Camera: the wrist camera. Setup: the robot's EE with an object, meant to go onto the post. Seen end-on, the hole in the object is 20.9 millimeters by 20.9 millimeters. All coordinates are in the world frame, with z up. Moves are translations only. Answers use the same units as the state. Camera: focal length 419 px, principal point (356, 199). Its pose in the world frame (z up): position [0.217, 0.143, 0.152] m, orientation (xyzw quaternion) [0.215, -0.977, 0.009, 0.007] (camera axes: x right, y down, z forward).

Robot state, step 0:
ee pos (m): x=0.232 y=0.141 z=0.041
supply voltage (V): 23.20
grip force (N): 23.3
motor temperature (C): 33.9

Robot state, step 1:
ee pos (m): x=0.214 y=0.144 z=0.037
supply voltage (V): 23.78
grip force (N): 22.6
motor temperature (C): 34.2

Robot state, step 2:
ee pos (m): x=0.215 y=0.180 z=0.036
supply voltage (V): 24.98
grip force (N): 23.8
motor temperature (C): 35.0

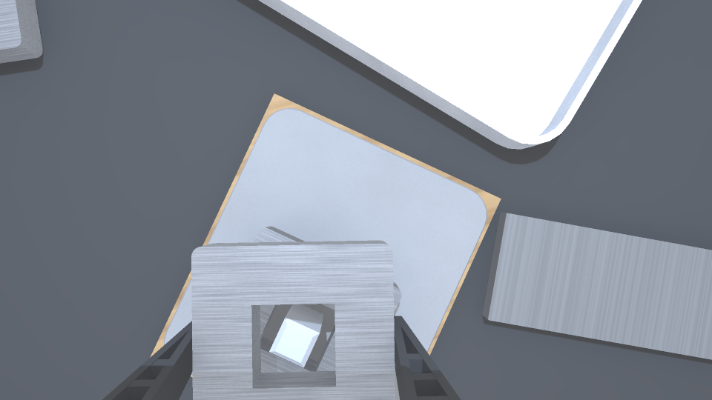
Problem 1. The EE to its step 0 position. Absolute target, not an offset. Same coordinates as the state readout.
x=0.232 y=0.141 z=0.041
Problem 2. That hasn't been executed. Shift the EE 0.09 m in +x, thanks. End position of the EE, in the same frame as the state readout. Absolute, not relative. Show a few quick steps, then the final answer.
Now at x=0.215 y=0.180 z=0.036
Move by x=0.090 y=0.000 z=0.000
x: 0.215 + 0.090 = 0.305
y: 0.180 + 0.000 = 0.180
z: 0.036 + 0.000 = 0.036
Final answer: x=0.305 y=0.180 z=0.036
